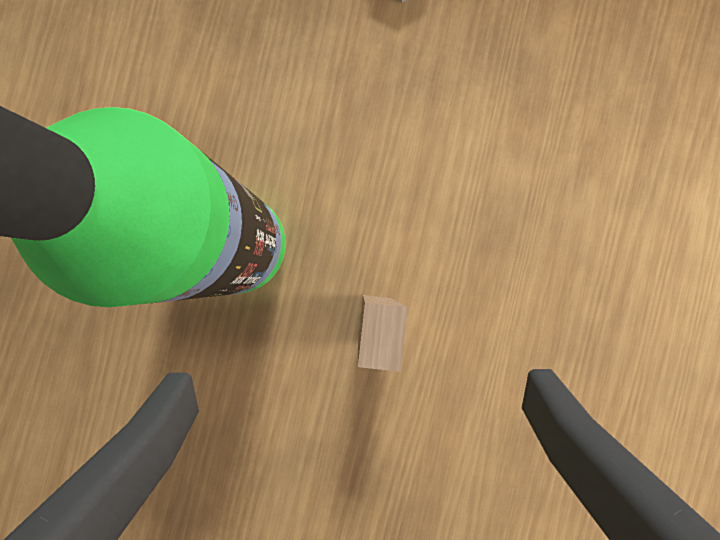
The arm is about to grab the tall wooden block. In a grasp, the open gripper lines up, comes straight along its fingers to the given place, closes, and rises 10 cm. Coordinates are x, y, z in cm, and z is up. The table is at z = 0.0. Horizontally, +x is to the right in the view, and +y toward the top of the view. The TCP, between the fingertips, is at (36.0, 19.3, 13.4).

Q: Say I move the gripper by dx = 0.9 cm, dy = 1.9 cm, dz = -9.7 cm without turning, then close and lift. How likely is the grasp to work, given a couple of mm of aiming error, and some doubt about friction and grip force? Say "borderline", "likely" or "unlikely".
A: likely

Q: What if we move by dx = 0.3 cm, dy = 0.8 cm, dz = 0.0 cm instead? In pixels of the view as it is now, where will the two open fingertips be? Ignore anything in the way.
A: (206, 369) and (534, 366)

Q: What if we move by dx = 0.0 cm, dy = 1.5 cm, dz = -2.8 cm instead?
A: (223, 335) and (494, 333)

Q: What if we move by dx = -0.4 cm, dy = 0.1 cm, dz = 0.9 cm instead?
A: (171, 398) and (524, 394)
